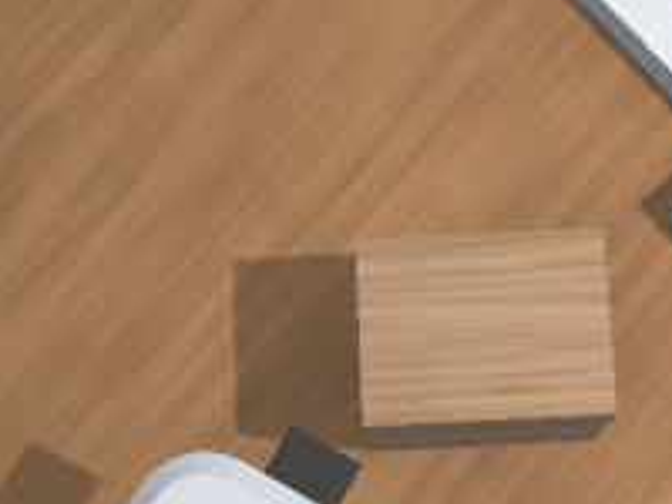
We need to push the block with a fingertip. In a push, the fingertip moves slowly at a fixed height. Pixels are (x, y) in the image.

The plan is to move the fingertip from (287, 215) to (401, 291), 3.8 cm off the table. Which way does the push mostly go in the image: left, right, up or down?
right

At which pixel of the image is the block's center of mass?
(482, 346)

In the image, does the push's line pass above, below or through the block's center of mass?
Through it

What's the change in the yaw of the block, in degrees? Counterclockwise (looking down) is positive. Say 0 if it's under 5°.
0
